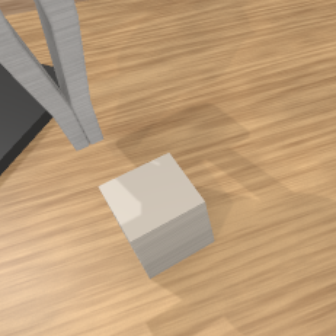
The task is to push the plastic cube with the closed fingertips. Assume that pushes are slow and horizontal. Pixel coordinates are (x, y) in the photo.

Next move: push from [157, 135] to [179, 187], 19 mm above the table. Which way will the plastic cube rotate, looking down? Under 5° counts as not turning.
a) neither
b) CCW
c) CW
c
